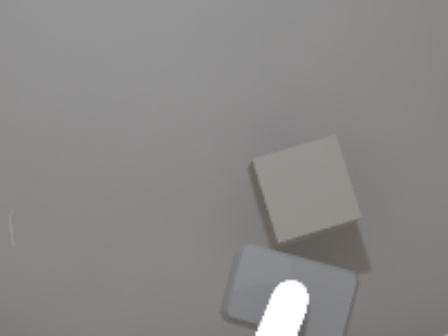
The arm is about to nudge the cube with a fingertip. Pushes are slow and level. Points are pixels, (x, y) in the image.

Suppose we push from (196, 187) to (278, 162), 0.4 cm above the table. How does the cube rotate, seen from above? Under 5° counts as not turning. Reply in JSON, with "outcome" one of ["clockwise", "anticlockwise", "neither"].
{"outcome": "clockwise"}
